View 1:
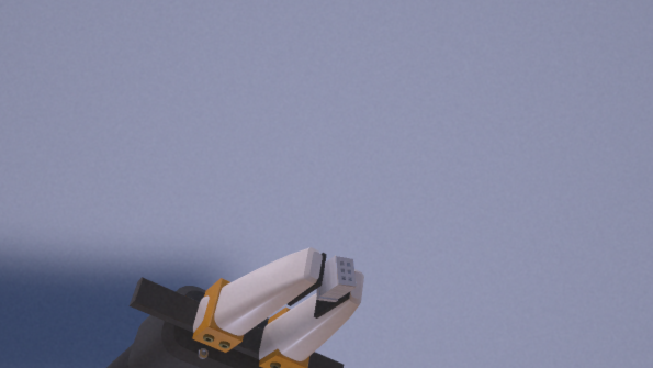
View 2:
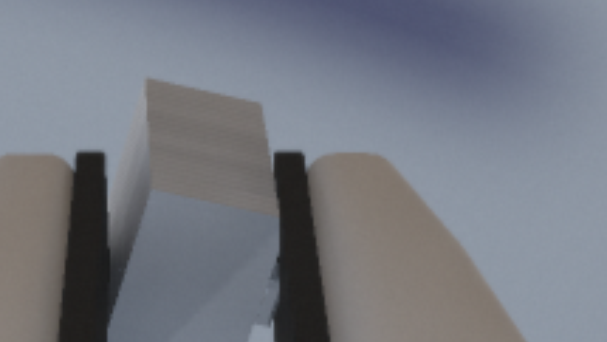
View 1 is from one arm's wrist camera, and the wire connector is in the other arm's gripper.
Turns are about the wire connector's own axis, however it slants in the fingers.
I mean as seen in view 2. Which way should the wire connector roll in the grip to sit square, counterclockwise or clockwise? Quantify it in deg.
16° counterclockwise

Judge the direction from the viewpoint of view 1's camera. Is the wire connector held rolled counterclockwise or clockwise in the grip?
counterclockwise

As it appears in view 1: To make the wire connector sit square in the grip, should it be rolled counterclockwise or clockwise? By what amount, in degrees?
16° clockwise

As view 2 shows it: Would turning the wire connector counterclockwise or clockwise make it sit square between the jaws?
counterclockwise
